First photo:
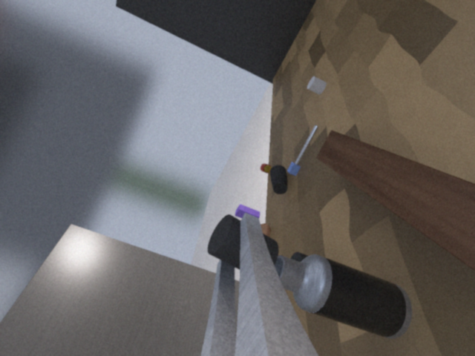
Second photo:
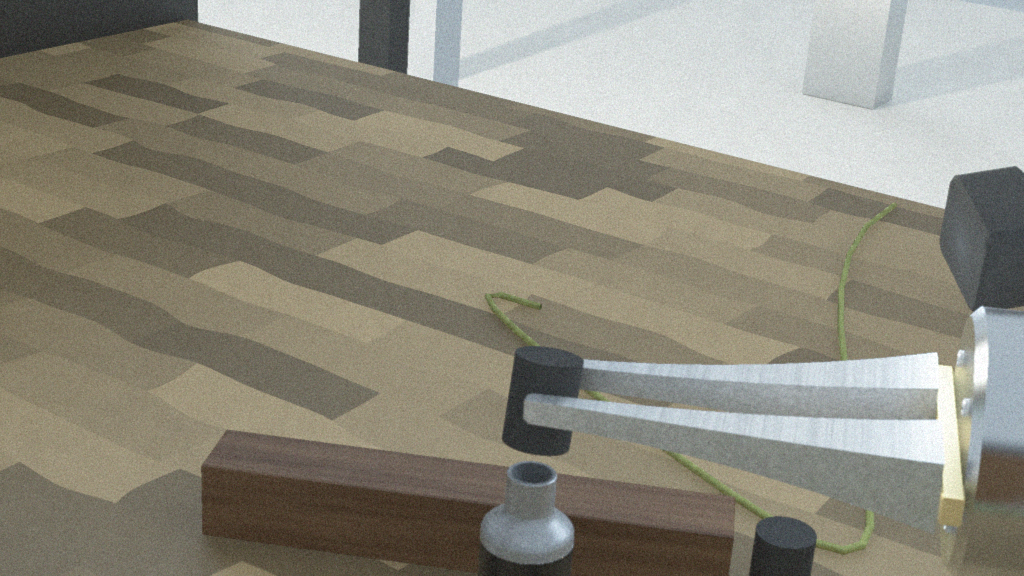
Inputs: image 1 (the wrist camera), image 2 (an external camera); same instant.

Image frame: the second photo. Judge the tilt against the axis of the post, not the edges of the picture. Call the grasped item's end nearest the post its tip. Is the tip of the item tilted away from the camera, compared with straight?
No
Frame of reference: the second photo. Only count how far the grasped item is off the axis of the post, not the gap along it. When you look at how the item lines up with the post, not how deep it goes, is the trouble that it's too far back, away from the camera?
Yes
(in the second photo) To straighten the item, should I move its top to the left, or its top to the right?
Top to the left
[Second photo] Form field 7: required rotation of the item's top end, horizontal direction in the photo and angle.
Left, 4°
